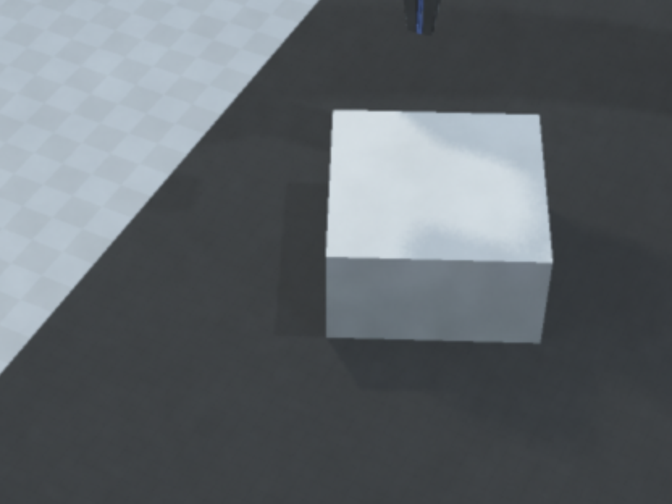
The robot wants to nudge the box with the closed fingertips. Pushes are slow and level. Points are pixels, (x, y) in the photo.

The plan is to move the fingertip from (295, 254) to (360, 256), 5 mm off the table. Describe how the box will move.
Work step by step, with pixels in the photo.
In the photo, it goes mostly right.
The center of mass is at (434, 224). Projected to the push's height, it's at (432, 258).
The push's line passes through the center of mass.
Pushing right, through the center of mass, slides it with almost no turn.
Answer: It slides along with almost no turn.
